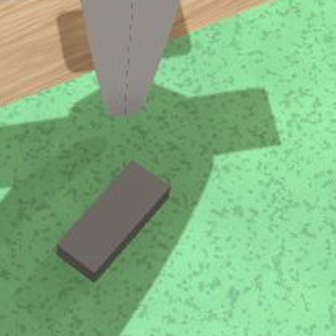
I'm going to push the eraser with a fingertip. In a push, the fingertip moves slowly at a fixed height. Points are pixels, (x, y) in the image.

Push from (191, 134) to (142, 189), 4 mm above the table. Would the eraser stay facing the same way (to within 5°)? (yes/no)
yes
